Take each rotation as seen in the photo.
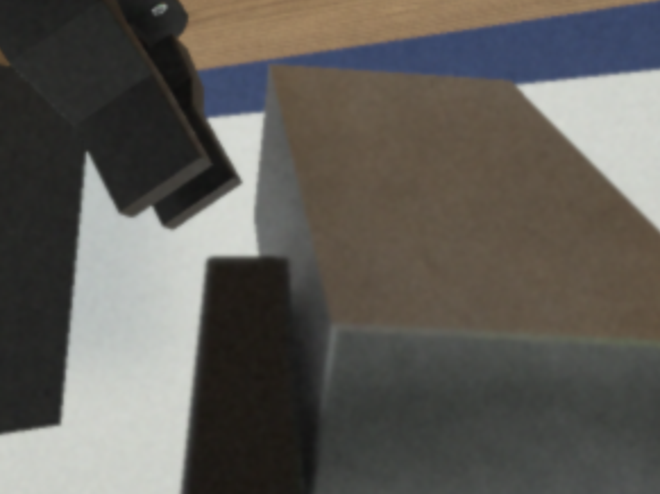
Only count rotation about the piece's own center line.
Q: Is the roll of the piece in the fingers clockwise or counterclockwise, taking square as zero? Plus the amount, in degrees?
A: Clockwise, 5°
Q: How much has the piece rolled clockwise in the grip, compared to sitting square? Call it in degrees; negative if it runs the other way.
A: 5
